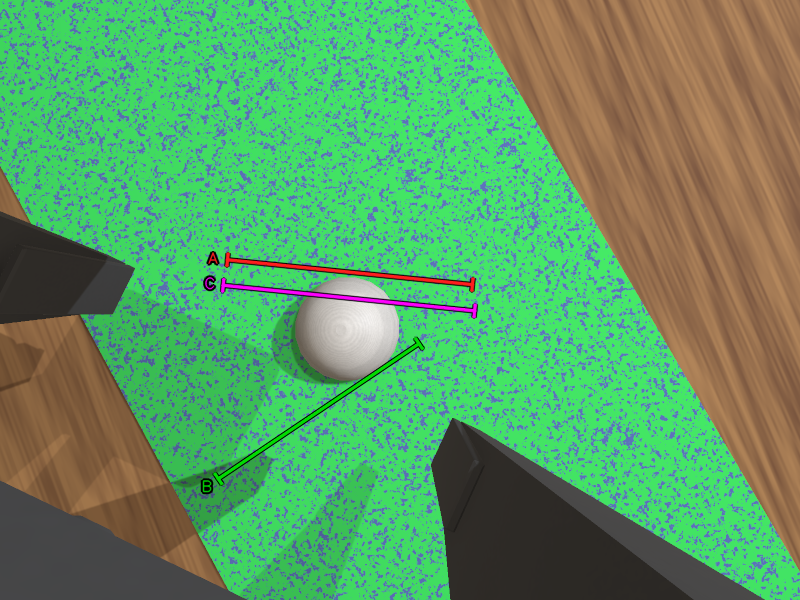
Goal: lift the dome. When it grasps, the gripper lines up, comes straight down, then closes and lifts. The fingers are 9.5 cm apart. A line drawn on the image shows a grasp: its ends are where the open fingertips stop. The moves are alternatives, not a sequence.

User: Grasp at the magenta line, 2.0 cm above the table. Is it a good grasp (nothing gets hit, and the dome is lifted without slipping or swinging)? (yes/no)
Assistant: no

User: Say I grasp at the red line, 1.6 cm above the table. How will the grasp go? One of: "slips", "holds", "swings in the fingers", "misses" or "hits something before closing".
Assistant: misses

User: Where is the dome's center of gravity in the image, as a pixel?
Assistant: (345, 328)
